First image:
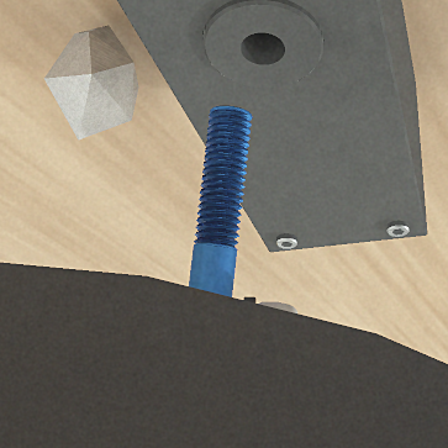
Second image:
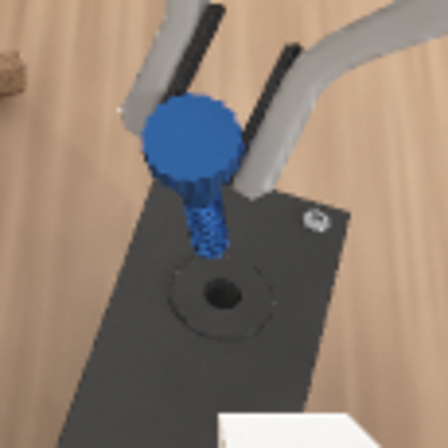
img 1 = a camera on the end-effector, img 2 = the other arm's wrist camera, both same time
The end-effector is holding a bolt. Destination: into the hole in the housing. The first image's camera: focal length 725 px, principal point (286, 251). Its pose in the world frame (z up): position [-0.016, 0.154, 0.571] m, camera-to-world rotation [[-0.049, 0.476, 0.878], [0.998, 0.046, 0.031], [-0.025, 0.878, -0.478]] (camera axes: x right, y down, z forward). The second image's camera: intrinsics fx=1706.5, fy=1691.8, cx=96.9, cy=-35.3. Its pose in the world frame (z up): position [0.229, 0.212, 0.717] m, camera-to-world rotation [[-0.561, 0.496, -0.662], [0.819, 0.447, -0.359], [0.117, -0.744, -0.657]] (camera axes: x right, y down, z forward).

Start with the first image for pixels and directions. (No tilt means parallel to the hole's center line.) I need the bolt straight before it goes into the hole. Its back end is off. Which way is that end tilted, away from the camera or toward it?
Away from the camera.
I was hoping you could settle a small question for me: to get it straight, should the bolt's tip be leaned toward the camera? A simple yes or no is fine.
No
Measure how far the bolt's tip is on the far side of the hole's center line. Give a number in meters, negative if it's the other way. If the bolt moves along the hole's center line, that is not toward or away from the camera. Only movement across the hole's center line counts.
0.001
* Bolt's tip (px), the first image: (231, 112)
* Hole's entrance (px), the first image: (262, 49)
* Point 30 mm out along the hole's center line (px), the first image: (252, 231)
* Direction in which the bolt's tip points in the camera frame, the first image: [0.10, -0.98, 0.15]
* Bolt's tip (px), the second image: (210, 242)
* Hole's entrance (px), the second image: (222, 293)
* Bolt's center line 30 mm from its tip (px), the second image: (194, 155)
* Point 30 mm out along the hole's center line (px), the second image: (254, 172)
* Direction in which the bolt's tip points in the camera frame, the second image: [0.13, 0.56, 0.82]
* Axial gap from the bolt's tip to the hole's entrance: 0.011 m
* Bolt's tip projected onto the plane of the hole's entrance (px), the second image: (199, 285)
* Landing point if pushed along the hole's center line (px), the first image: (235, 52)
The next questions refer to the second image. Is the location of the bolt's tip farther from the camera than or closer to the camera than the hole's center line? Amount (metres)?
0.000 m
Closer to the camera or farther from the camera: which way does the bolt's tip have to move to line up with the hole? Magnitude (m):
0.000 m
